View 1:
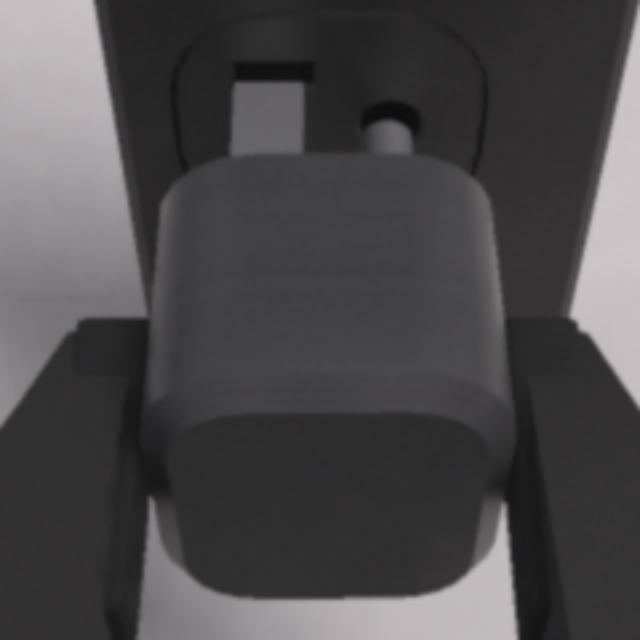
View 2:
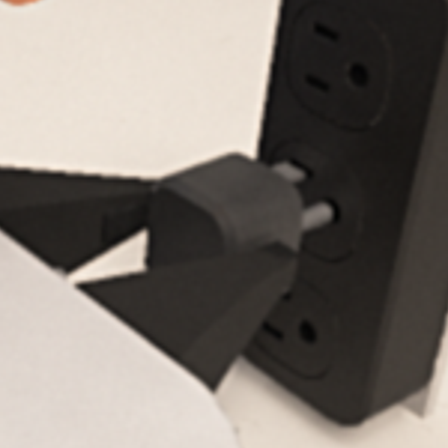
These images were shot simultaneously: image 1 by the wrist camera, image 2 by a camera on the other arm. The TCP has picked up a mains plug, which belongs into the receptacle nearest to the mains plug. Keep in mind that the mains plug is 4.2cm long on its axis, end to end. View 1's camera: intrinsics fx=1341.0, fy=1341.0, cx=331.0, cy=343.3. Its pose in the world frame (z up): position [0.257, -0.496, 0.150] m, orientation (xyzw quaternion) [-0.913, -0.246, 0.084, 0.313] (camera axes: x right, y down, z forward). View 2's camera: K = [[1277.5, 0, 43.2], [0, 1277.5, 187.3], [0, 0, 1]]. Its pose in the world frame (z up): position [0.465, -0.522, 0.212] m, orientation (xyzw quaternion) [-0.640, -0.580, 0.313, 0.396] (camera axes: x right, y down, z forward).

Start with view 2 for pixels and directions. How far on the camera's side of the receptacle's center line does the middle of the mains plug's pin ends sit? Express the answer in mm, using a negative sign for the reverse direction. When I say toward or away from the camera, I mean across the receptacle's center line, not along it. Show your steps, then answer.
View 2: tip at [307, 201], receptacle at [311, 200]
View 1: tip at [325, 136], receptacle at [329, 126]
Let g be the gap along the axis, d the offset away from view 2's camera, and s the offset downward in view 2
s ≈ -0.2 mm
In view 2 it looks 1.1 mm out along the axis: 0.71 g + 0.71 d = 1.1
In view 1 it looks -0.4 mm across the axis (right is positive): -0.74 d + 0.67 s = -0.4
Solving: g = 1.2 mm, d = 0.4 mm
Answer: -0.4
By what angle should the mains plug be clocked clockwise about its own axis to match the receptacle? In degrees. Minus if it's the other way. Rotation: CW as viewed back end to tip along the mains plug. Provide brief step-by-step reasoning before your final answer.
Across its tip, its midline runs from [302, 226] to [311, 176]
Matched to the receptacle, that would run from [302, 226] to [311, 176]
So it's rolled about 0°
Answer: 0
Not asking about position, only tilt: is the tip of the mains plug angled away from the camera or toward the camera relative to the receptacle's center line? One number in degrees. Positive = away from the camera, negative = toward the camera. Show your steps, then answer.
Tip at [307, 201]
30 mm back along its center line: [219, 237]
If it were straight, that would be at [219, 237]
The difference has a component of 0.2 px toward the camera
At about 2.85 px/mm, that's 0.2 / 2.85 = 0.1 mm
Its back end leans asin(0.1 / 30) = 0° that way
Answer: 0
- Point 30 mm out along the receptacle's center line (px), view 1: [330, 376]
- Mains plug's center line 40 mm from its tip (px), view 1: [328, 495]
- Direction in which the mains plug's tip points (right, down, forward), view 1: [-0.01, -0.79, 0.61]
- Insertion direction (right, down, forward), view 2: [0.79, -0.26, 0.56]
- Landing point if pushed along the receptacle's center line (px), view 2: [310, 200]
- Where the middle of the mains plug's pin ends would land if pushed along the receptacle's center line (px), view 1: [325, 127]
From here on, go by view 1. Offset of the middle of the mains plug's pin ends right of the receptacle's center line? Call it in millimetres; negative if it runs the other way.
-0.4
